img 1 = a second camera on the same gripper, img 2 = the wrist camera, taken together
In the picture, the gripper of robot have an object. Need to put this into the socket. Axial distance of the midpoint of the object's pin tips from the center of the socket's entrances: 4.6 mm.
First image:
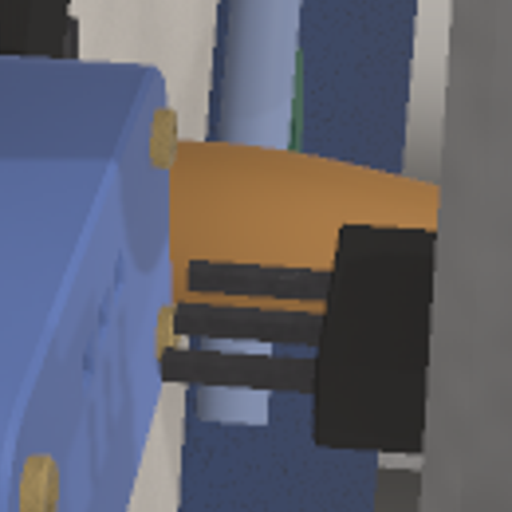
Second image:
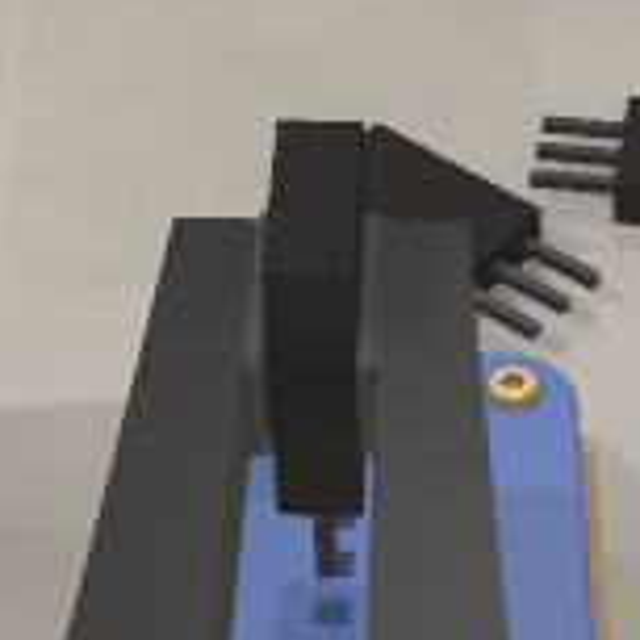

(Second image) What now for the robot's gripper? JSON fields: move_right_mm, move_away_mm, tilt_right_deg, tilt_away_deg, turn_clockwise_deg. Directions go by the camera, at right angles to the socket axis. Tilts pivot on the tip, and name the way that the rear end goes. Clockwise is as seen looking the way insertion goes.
{"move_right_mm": 0.2, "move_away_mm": -0.4, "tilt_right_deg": 0, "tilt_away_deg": 0, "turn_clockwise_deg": 0}
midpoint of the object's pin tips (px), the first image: [175, 318]
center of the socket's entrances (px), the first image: [104, 319]
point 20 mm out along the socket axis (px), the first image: [417, 343]
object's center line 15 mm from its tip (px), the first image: [411, 336]
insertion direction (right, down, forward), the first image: [-1.00, -0.07, -0.02]
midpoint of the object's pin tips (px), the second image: [330, 520]
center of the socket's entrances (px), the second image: [335, 561]
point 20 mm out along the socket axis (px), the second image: [326, 387]
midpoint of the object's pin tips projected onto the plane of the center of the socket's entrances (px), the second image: [332, 558]
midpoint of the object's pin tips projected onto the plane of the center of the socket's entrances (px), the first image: [105, 312]
